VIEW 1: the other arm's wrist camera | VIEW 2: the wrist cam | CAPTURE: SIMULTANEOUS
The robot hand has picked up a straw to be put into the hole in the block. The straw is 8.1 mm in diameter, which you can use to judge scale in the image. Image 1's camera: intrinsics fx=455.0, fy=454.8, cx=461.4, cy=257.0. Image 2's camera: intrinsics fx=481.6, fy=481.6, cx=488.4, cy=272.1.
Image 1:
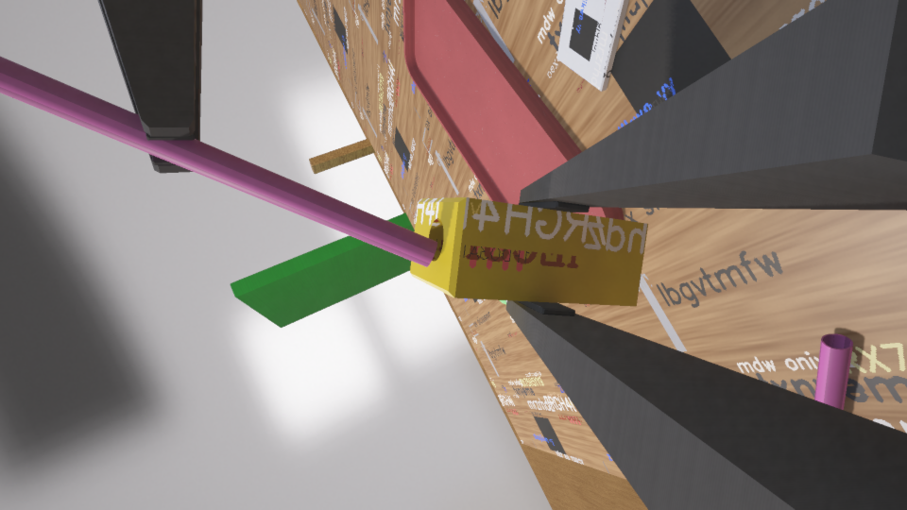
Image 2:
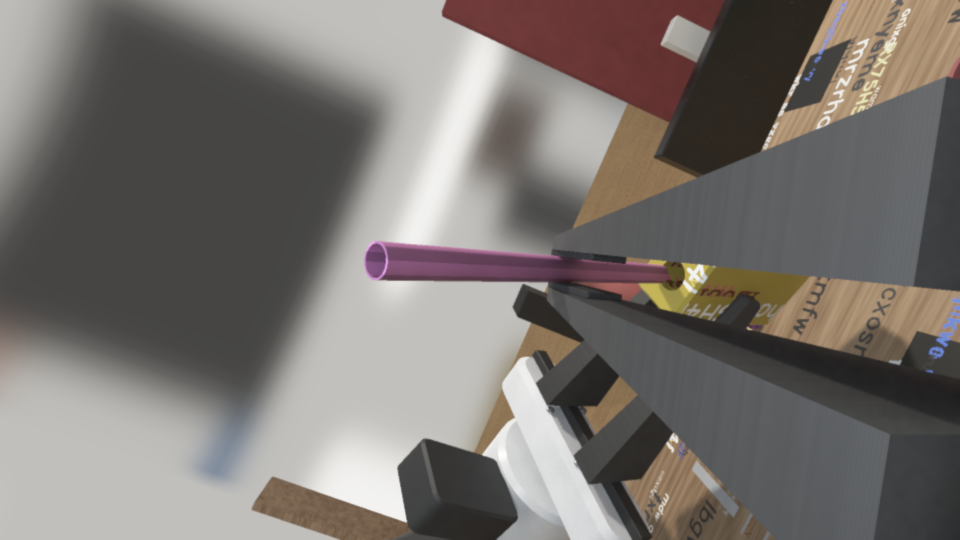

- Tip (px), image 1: [431, 254]
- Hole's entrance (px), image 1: [435, 239]
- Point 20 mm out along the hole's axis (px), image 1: [369, 233]
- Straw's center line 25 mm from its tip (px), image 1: [351, 220]
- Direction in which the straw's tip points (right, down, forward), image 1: [0.90, 0.38, 0.23]
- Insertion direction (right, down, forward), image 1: [0.91, 0.08, 0.40]
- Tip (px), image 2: [659, 274]
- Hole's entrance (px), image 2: [672, 275]
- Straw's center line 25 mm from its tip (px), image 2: [633, 272]
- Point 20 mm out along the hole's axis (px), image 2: [637, 272]
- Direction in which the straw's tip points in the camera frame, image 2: [0.66, 0.02, 0.75]
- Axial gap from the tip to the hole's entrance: 0.18 cm
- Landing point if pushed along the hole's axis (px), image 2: [662, 274]
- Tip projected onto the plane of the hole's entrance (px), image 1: [437, 254]

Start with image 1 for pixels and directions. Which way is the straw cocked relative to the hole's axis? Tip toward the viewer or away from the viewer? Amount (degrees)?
10 degrees toward

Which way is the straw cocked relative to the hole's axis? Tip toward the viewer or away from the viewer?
Toward

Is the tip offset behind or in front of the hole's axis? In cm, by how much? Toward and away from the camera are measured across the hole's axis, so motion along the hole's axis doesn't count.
0.28 cm in front

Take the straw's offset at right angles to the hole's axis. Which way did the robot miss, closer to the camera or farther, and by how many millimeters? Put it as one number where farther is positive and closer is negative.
-2.8 mm

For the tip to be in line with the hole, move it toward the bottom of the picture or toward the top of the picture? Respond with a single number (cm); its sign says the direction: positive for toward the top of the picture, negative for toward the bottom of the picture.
0.44

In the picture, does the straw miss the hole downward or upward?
It misses downward in the picture.

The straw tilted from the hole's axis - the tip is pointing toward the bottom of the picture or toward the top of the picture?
Down
